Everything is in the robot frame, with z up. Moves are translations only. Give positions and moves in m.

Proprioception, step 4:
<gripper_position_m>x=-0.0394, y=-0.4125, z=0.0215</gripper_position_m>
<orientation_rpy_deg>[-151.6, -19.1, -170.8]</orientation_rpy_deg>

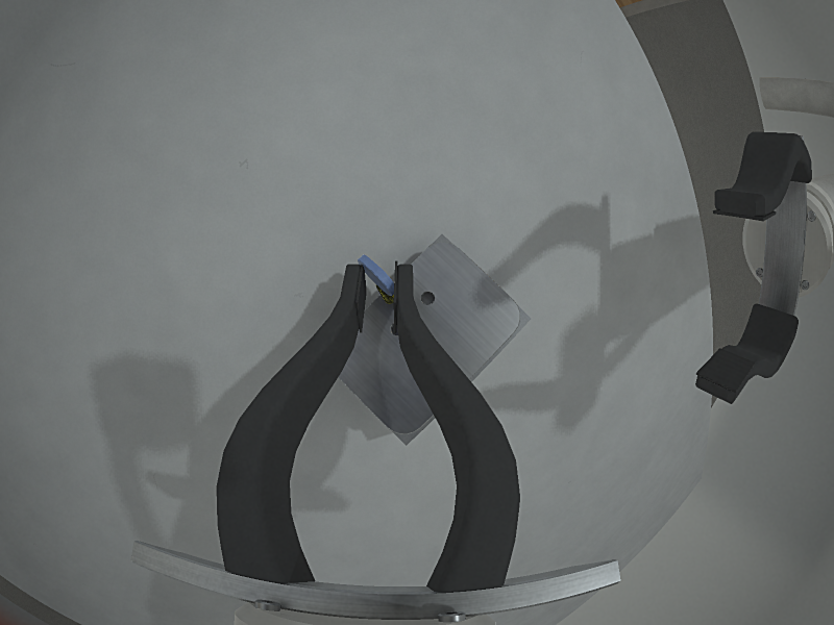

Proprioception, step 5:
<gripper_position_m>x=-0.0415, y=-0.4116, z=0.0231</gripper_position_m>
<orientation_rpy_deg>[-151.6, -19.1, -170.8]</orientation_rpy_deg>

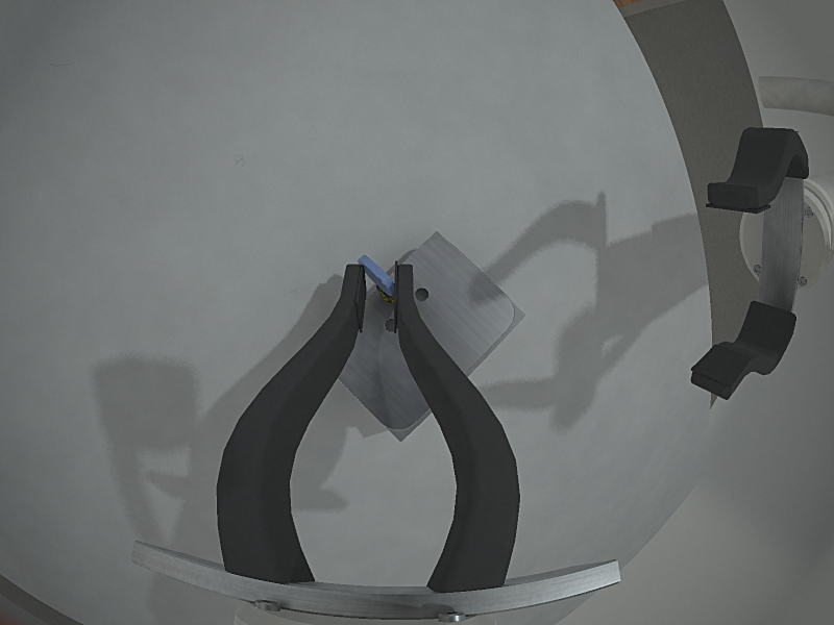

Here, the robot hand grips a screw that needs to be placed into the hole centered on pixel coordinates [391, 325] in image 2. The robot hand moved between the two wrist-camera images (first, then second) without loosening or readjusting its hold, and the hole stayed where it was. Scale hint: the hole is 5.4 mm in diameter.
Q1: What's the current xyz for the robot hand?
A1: x=-0.0415, y=-0.4116, z=0.0231
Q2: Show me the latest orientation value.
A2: [-151.6, -19.1, -170.8]
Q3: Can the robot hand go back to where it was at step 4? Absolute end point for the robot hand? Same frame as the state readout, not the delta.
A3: x=-0.0394, y=-0.4125, z=0.0215
